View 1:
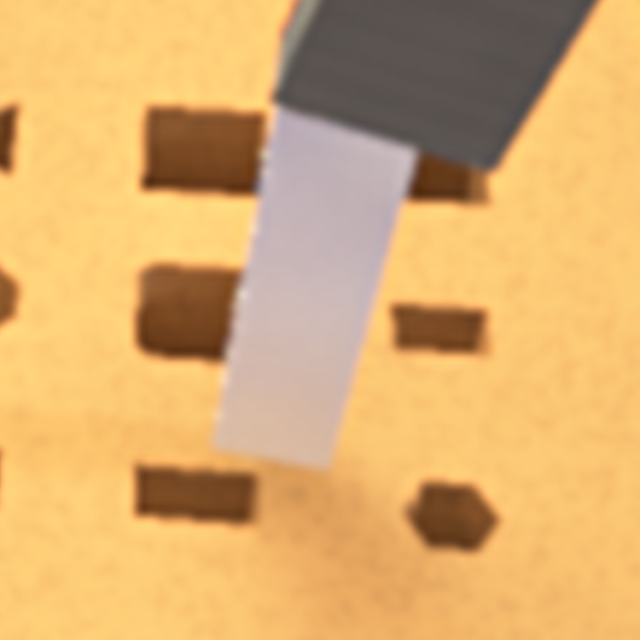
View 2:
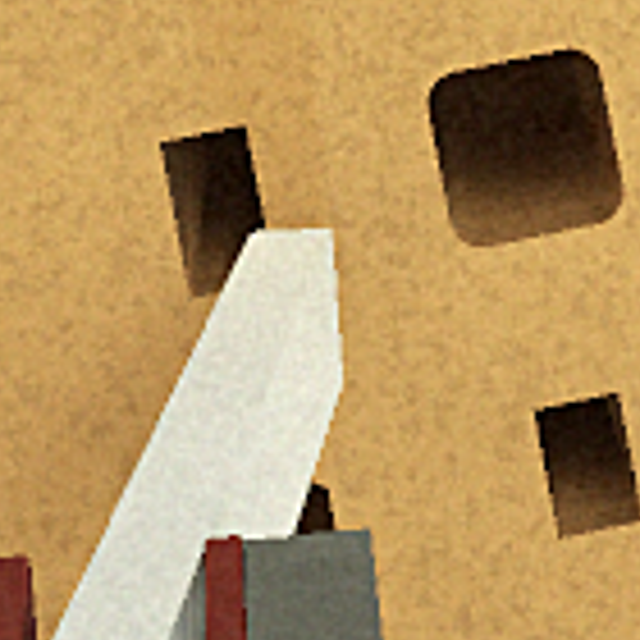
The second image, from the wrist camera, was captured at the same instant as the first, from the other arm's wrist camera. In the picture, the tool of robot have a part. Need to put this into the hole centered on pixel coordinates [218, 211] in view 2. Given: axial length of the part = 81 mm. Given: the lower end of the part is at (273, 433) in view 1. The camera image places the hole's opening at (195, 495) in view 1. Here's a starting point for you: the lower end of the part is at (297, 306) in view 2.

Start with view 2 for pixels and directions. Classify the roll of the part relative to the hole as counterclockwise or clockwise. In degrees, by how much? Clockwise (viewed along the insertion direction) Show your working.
Across its tip, its midline runs from (257, 308) to (337, 304)
Matched to the hole, that would run from (257, 313) to (336, 299)
So it's rolled about 7° clockwise
=> 7° clockwise
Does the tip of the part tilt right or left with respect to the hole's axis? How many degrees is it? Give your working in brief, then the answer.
Tip at (297, 306)
50 mm back along its center line: (180, 595)
If it were straight, that would be at (293, 567)
The difference has a component of 112.6 px left
At about 19.4 px/mm, that's 112.6 / 19.4 = 5.8 mm
Its back end leans asin(5.8 / 50) = 7° that way, so its tip points right
=> 7° right
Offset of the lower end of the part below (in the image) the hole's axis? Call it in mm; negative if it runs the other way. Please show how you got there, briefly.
Tip at (297, 306), hole at (218, 211)
Gap along the axis ≈ 4.3 mm
Pushed straight in, it lands at (297, 290)
Its miss has a component of 78.9 px toward the bottom of the picture
Scale that way ≈ 14.73 px/mm
Offset = 78.9 / 14.73 = 5.4 mm
=> 5.4
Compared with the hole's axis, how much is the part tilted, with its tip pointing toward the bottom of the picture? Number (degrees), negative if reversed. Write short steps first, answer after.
Tip at (297, 306)
50 mm back along its center line: (180, 595)
If it were straight, that would be at (293, 567)
The difference has a component of 29.4 px toward the bottom of the picture
At about 19.68 px/mm, that's 29.4 / 19.68 = 1.5 mm
Its back end leans asin(1.5 / 50) = 2° that way, so its tip points toward the top of the picture
=> -2
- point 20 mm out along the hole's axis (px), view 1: (217, 350)
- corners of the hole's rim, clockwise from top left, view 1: (135, 463), (258, 473), (257, 527), (132, 517)
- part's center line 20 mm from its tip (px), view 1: (303, 305)
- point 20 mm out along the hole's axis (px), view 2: (208, 288)
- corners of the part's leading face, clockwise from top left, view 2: (251, 232), (331, 228), (343, 381), (262, 385)
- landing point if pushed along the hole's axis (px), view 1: (268, 462)
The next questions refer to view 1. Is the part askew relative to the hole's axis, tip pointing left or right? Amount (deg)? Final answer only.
1° left
